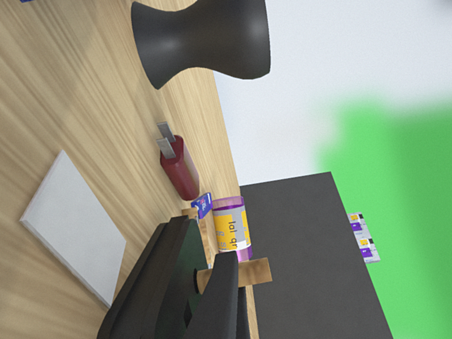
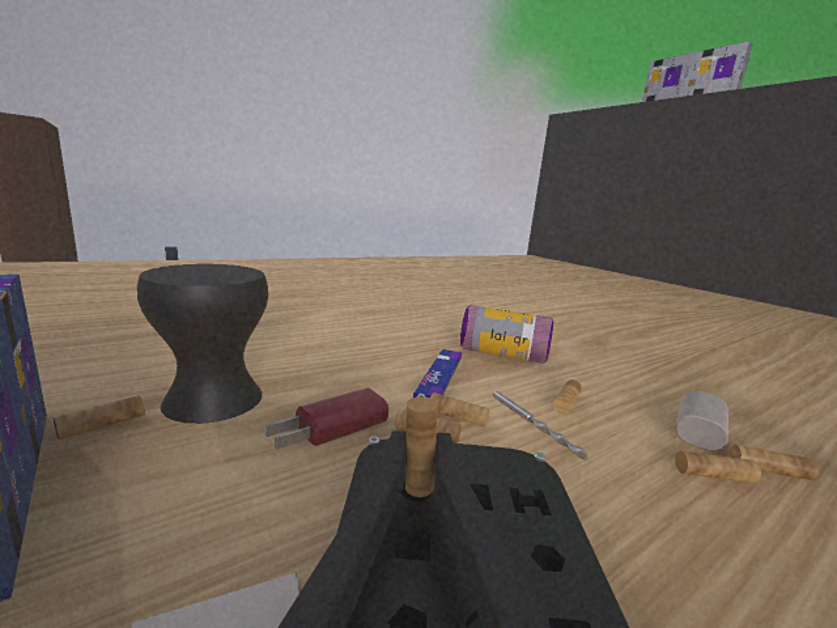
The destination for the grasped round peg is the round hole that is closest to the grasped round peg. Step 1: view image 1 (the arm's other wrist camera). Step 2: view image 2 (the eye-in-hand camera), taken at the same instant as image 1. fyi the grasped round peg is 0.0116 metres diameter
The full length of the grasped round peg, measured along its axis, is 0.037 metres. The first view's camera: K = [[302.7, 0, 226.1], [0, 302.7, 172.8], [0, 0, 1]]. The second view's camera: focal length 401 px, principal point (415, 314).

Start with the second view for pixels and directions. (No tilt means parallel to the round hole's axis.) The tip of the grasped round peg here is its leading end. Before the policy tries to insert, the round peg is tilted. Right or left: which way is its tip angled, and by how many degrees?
Right, 4 degrees
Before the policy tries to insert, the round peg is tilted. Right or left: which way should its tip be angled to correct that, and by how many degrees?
Left, 4 degrees
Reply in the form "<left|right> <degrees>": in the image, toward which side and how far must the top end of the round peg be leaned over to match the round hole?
right 4
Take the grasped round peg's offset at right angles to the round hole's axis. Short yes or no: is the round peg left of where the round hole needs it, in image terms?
No
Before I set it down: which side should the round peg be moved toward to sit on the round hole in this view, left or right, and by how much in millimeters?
Left, 1.3 millimeters
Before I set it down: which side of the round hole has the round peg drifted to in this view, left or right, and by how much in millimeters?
Right, 1.3 millimeters
